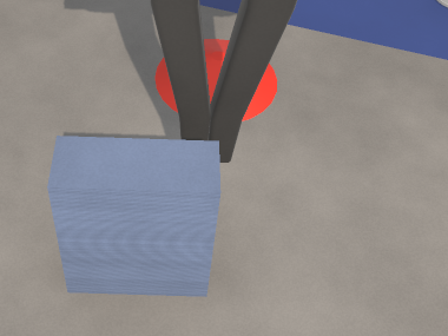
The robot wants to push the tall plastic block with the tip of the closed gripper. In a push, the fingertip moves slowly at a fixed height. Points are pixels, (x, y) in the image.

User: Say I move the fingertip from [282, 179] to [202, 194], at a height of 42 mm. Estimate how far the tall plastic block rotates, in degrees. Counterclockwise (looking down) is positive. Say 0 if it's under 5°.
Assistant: 0
